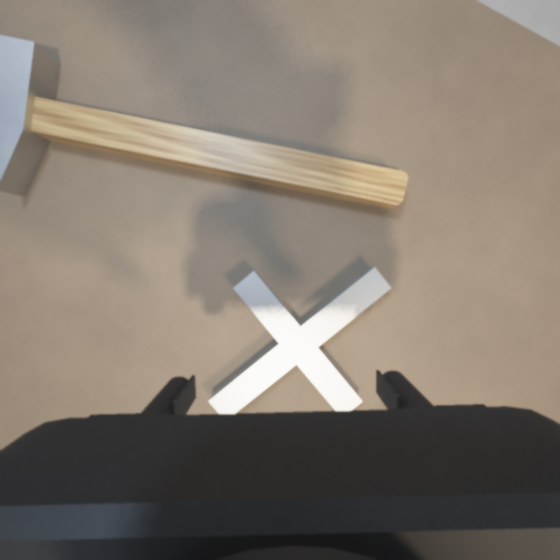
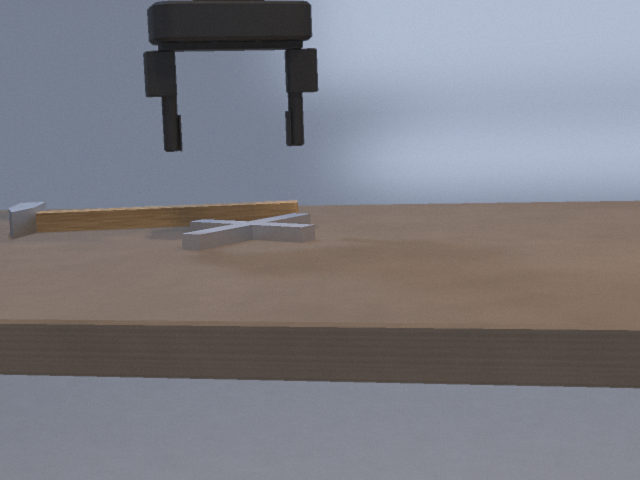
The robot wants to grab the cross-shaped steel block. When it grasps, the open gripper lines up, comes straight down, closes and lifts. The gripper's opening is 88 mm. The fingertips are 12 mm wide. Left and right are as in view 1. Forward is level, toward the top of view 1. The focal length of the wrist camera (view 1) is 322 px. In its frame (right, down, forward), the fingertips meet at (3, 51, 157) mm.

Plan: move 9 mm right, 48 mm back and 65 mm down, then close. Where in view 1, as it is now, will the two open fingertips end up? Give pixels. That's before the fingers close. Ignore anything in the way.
(234, 414) and (359, 411)

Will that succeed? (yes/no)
no

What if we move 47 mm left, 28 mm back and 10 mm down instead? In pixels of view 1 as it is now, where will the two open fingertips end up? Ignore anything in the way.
(113, 429) and (279, 424)

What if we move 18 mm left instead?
(159, 385) and (338, 381)

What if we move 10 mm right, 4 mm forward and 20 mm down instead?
(223, 365) and (383, 360)

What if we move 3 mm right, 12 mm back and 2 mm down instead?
(203, 406) and (380, 401)
